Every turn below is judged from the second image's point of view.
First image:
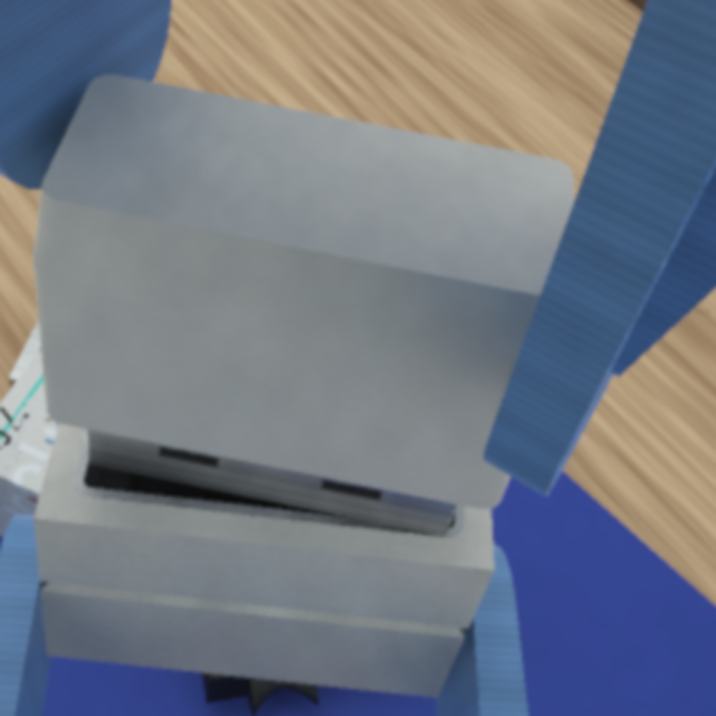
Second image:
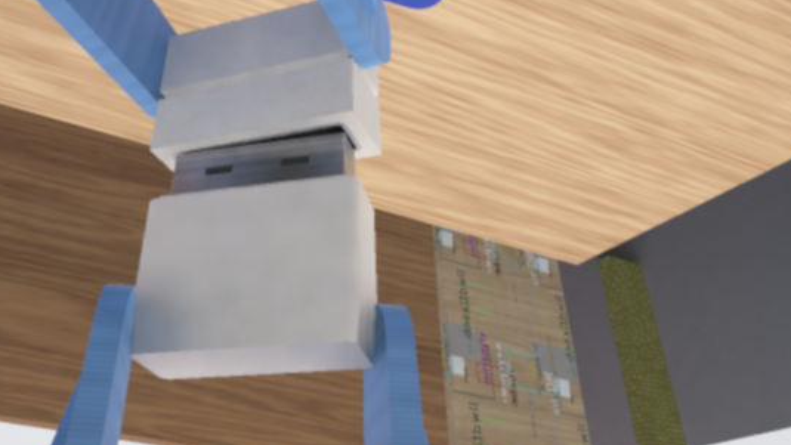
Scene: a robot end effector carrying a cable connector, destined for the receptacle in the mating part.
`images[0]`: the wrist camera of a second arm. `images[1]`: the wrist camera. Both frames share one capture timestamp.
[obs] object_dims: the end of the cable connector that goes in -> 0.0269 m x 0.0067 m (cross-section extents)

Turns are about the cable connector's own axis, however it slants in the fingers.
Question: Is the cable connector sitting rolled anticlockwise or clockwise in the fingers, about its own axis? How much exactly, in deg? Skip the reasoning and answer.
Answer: 23° anticlockwise
